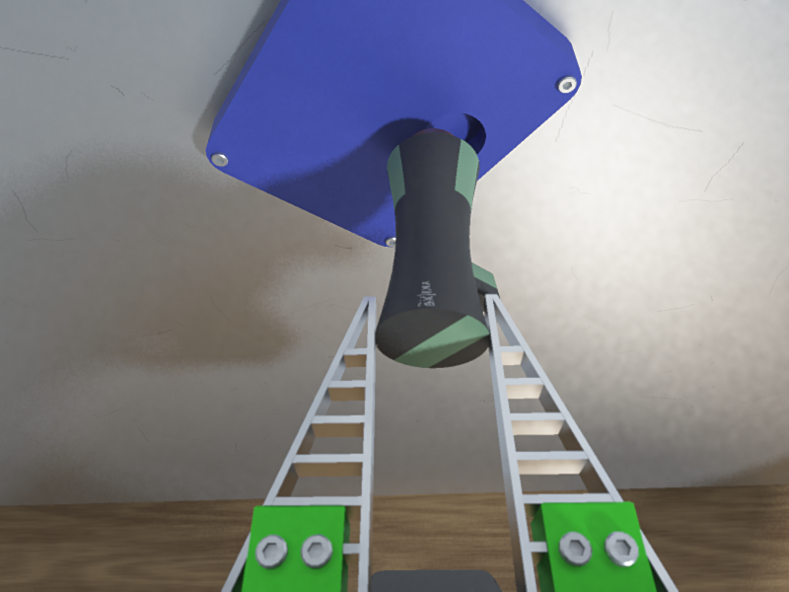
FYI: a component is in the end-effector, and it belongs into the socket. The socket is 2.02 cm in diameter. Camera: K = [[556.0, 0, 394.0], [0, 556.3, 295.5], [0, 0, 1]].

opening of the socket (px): (453, 139)
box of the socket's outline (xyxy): [421, 112, 485, 164]
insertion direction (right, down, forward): [0.00, -0.82, 0.58]
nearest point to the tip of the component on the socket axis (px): (454, 146)
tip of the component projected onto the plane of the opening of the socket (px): (432, 143)
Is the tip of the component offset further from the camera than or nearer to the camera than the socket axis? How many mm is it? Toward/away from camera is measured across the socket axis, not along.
further, 1 mm
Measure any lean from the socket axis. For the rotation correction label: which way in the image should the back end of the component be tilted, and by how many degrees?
Right, 2.8°
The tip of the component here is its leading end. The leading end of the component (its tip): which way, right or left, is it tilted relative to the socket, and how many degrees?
Right, 2.8°
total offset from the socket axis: 7 mm
